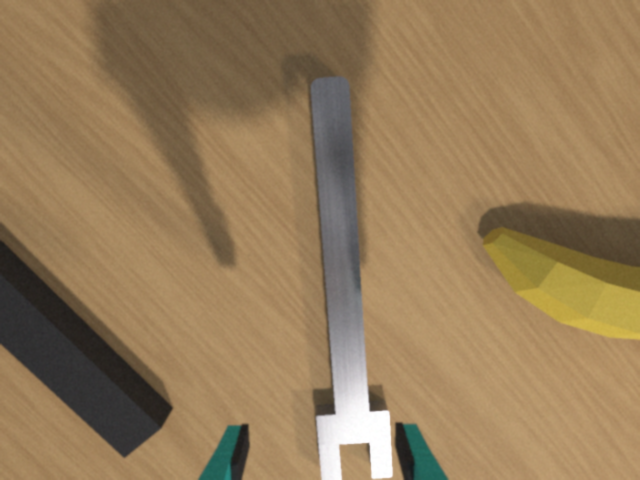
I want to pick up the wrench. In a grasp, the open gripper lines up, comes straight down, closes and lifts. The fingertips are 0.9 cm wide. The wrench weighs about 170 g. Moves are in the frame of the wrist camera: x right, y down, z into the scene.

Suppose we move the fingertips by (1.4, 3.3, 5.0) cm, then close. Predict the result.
It's held firmly, and lifts cleanly.

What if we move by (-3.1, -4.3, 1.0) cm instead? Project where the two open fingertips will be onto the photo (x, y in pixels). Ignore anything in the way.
(163, 294) and (298, 293)

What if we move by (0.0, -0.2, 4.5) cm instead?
(267, 378) and (375, 377)
